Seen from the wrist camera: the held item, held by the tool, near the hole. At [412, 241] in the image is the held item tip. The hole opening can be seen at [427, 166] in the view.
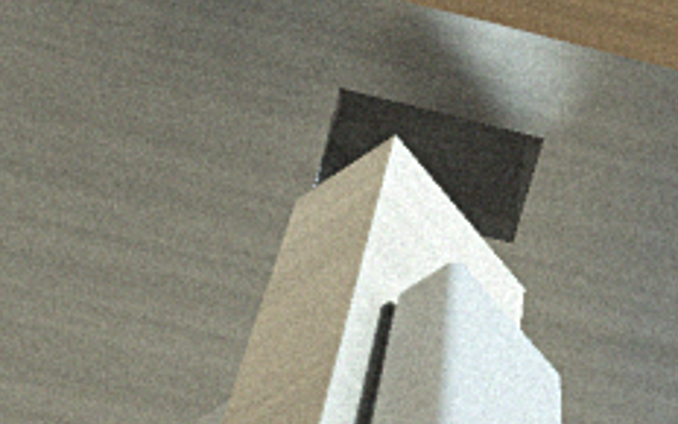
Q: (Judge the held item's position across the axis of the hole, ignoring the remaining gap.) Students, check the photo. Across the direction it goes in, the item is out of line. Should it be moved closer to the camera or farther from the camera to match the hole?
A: Farther
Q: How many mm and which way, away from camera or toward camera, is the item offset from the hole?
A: 0.8 mm toward the camera.
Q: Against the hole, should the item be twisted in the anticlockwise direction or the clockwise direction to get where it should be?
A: anticlockwise
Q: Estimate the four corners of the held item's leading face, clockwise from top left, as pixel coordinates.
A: [306, 198], [395, 140], [516, 284], [428, 339]
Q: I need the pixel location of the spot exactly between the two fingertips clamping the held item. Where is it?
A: [377, 403]
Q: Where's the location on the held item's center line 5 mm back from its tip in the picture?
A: [403, 279]
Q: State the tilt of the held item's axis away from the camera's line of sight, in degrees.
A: 32 degrees
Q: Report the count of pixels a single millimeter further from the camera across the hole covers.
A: 11.2
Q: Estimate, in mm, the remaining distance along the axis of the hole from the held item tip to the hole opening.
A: 11.7 mm
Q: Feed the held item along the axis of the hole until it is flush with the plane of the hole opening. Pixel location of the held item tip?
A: [430, 157]
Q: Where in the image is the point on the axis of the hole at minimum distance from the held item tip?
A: [409, 251]
